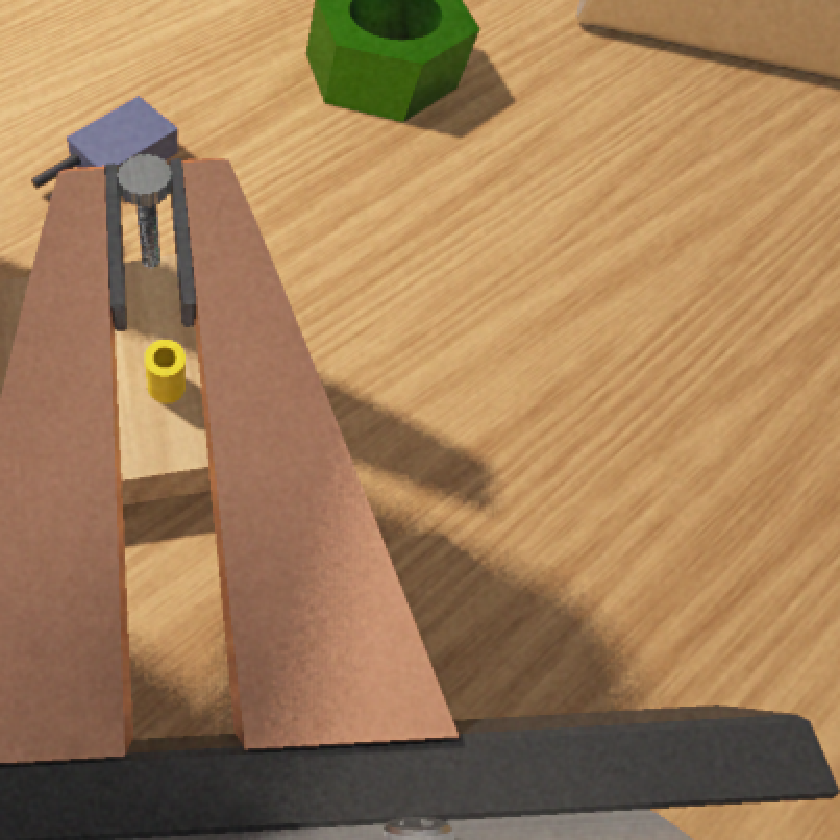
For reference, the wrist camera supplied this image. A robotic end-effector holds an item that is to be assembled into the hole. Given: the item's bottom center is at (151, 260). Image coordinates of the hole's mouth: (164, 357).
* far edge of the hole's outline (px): (164, 347)
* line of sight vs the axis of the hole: 27.8°
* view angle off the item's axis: 35.4°
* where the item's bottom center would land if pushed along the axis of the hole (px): (156, 343)
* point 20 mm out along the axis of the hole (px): (161, 298)
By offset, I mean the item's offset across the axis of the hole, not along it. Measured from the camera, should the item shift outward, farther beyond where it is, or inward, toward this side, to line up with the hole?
Inward
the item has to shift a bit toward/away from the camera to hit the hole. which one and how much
toward, 3 mm
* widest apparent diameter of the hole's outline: 24 px
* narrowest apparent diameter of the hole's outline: 21 px
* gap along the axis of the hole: 26 mm
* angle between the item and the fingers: 97.0°
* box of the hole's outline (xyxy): [153, 347, 176, 368]
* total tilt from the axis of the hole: 0.5°
